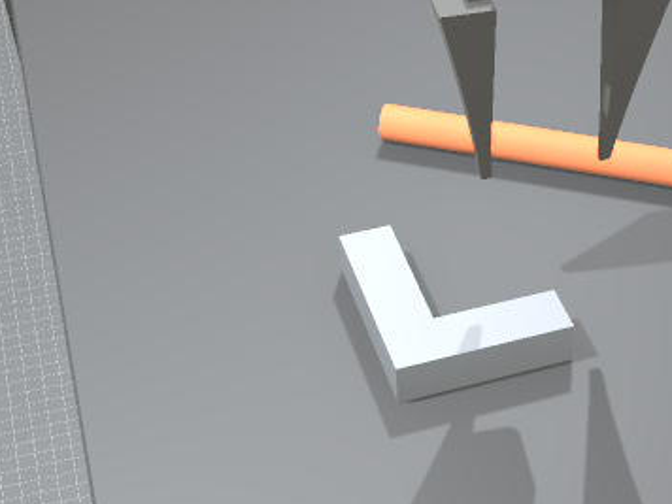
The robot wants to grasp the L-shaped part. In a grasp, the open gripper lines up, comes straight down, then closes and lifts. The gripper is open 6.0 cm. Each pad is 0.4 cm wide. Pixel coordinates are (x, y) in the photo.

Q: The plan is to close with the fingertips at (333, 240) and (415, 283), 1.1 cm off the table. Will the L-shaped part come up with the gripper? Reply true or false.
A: false
